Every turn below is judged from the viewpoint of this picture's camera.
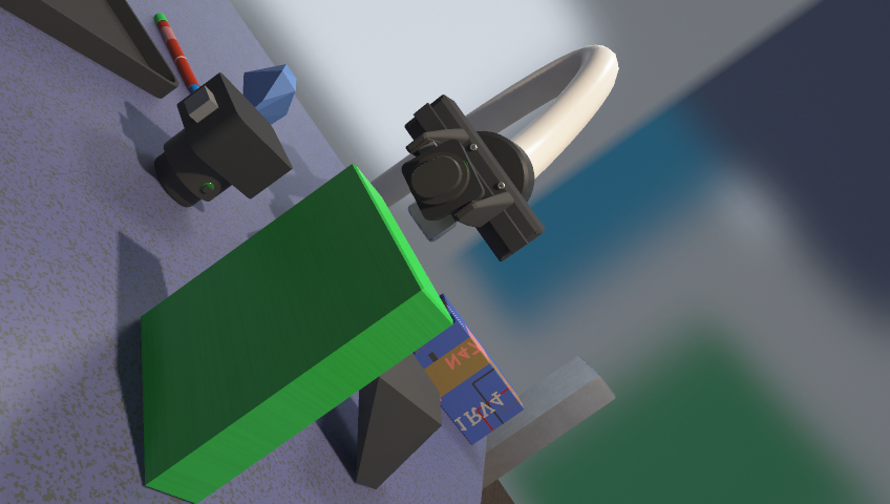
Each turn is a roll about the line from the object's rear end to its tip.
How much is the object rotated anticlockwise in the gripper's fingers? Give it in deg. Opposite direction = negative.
-9.3

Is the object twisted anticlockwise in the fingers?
No
